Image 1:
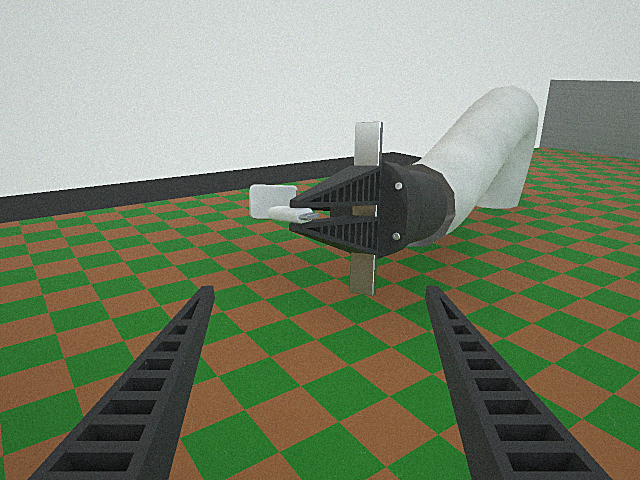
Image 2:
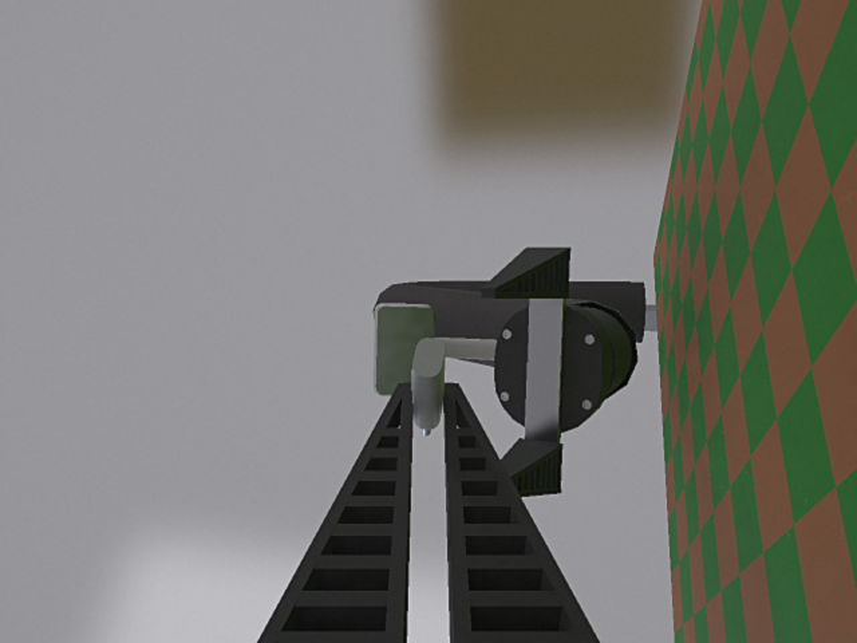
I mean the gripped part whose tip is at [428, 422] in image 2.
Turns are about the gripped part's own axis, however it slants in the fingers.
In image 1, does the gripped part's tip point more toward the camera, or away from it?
Toward

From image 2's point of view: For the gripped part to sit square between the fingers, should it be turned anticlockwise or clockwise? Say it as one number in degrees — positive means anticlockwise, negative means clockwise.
11

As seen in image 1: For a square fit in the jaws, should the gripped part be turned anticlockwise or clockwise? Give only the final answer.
Clockwise

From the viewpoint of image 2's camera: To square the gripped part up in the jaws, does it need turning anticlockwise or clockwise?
Anticlockwise

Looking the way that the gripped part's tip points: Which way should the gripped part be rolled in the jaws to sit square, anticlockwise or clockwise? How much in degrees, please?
11° anticlockwise
